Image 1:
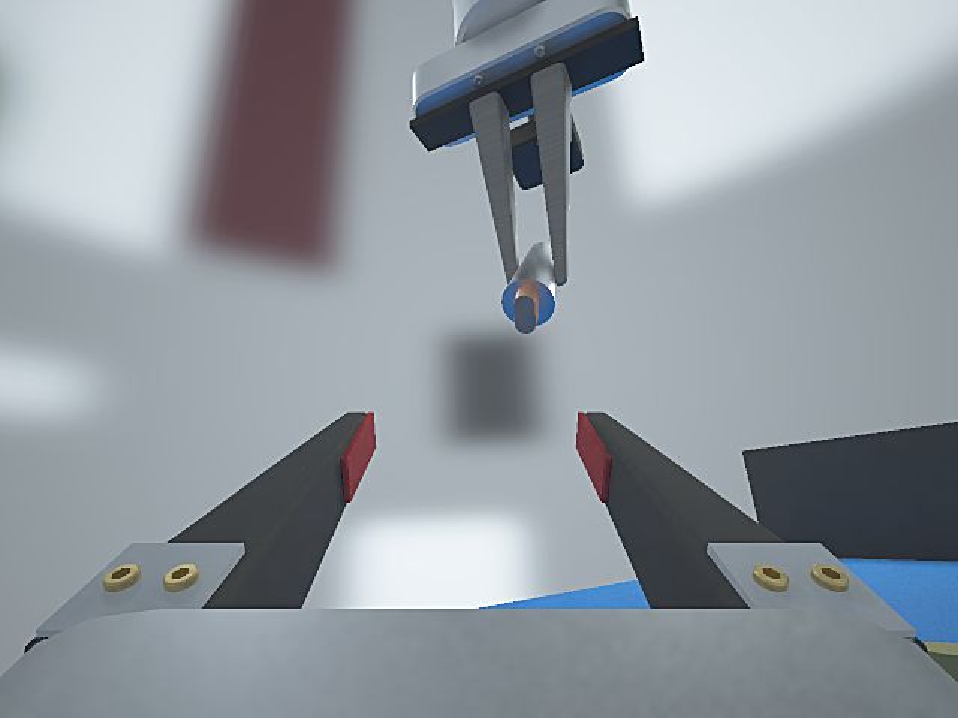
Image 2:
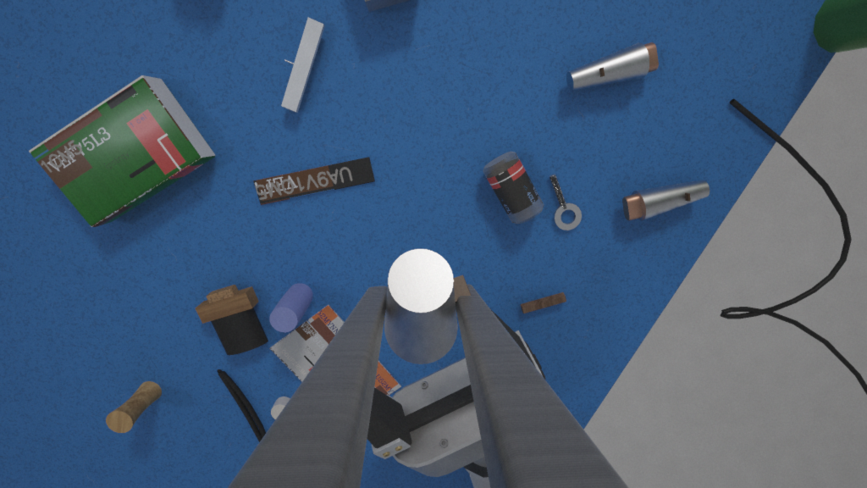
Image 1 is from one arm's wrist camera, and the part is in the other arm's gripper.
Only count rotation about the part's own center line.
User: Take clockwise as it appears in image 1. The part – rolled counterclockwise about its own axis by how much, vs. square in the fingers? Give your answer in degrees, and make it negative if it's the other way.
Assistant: -17.3

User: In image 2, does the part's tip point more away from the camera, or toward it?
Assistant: Away
